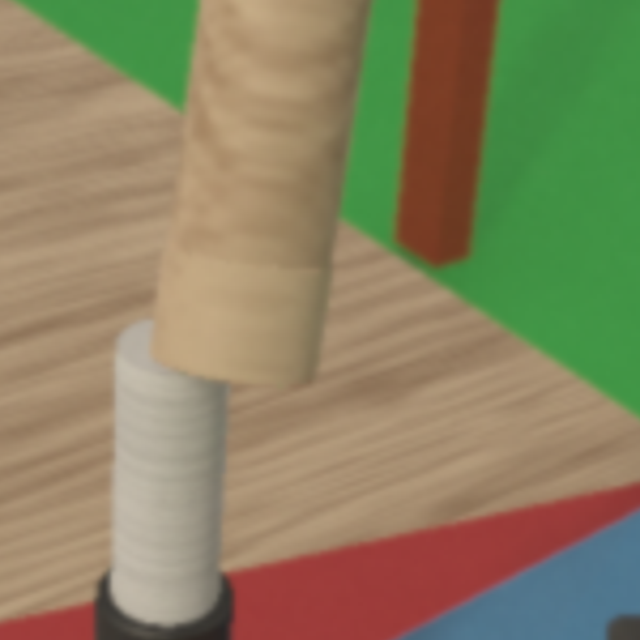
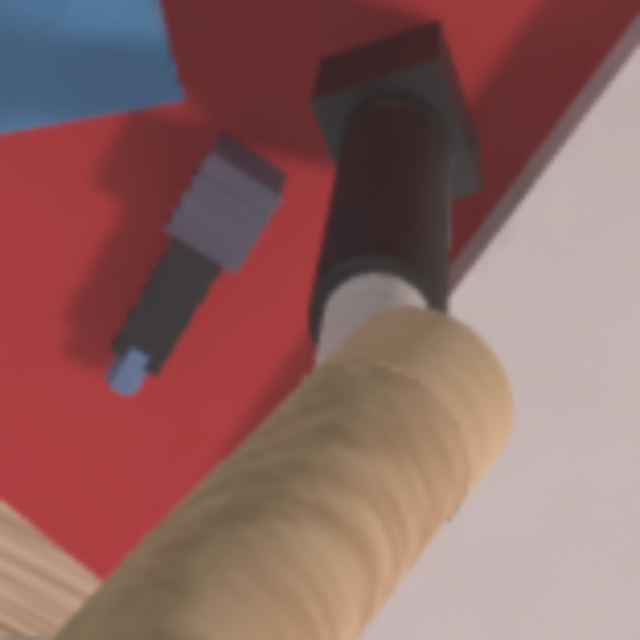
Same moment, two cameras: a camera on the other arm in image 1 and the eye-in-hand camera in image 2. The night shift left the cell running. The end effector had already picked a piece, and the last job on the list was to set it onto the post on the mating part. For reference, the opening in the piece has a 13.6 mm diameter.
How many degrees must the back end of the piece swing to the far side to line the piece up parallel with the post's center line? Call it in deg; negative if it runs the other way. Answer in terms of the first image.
-20
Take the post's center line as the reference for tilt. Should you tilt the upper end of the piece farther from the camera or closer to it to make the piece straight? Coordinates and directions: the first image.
closer
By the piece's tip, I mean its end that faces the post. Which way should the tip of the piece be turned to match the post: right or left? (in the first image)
Right
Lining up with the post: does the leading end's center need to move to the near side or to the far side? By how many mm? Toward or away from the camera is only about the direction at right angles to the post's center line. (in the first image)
Far side, 9.7 mm
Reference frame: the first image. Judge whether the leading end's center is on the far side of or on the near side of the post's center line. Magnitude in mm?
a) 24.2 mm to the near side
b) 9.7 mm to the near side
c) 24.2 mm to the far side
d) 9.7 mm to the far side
b
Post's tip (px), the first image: (174, 346)
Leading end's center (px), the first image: (232, 366)
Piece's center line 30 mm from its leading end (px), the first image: (272, 99)
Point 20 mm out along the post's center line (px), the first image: (179, 191)
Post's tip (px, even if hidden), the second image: (363, 461)
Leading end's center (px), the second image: (426, 394)
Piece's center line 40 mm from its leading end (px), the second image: (245, 601)
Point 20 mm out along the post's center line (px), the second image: (352, 560)
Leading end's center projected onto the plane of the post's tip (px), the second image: (427, 379)
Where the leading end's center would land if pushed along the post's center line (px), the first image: (231, 392)
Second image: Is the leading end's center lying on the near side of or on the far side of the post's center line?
Near side
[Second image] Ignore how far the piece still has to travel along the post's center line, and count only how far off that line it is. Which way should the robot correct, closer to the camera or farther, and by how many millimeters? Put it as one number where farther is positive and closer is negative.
+10.2 mm
